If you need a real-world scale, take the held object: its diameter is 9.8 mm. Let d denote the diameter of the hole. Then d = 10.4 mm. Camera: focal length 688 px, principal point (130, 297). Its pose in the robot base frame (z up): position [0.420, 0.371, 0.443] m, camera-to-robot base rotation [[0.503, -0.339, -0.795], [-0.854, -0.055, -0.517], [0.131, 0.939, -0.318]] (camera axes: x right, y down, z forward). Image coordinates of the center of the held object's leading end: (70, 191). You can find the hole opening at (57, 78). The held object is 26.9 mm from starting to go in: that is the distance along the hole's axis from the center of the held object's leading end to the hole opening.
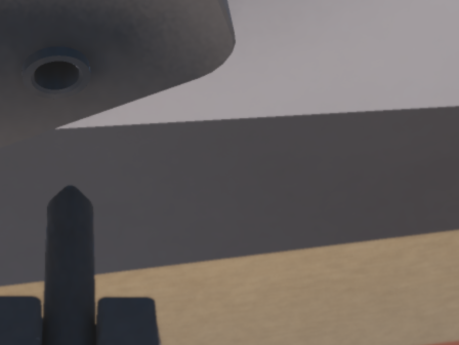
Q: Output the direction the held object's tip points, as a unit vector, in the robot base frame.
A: [-0.27, -0.24, -0.93]
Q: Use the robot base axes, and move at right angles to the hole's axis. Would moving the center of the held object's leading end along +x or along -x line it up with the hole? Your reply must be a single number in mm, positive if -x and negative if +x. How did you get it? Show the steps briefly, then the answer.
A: Move right ≈ -0.1 mm, along [0.48, -0.88, 0.00]
Move farther from the camera ≈ -3.0 mm, along [-0.88, -0.48, 0.00]
x: -0.1 × 0.48 + -3.0 × -0.88 = 2.6 mm
So: -2.6
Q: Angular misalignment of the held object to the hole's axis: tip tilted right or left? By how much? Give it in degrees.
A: Right, 5°
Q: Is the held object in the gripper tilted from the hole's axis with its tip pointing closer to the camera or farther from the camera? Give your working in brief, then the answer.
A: If it were straight, the held object would be seen about 62° from end-on
It's seen about 41° from end-on
Its back end leans 62 - 41 = 21° closer to the camera, so its tip points farther from the camera
So: Farther
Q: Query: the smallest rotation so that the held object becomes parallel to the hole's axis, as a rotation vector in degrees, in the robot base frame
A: [14, -16, 0]
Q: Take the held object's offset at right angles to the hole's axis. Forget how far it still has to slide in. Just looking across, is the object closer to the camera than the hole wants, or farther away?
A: farther away
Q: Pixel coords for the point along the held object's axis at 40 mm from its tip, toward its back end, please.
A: (69, 340)
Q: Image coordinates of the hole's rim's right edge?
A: (79, 76)
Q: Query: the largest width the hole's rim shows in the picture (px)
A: 46 px
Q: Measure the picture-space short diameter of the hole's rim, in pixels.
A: 29 px
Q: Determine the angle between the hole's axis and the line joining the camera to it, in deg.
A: 53°
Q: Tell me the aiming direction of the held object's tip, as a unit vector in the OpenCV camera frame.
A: [-0.05, -0.77, 0.64]
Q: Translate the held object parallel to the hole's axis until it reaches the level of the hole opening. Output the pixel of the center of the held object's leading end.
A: (58, 86)
